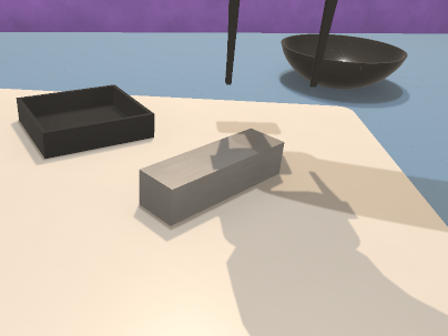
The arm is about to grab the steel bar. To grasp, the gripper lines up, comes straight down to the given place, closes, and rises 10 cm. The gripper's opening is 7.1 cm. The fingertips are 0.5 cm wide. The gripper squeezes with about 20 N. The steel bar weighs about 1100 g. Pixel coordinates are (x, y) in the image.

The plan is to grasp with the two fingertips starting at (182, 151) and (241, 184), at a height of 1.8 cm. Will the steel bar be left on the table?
No.
